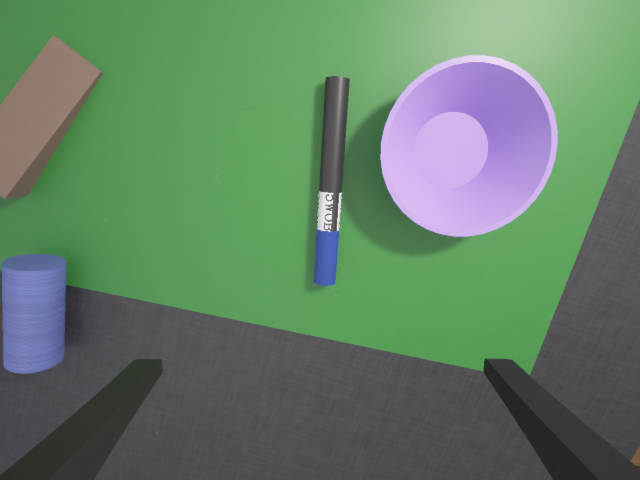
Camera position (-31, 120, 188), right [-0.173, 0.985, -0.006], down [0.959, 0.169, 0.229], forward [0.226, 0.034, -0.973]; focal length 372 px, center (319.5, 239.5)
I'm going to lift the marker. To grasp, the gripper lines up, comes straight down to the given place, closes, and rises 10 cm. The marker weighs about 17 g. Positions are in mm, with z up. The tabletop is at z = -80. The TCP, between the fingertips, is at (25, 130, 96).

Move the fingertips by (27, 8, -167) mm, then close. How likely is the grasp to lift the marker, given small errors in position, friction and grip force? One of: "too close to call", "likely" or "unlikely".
likely
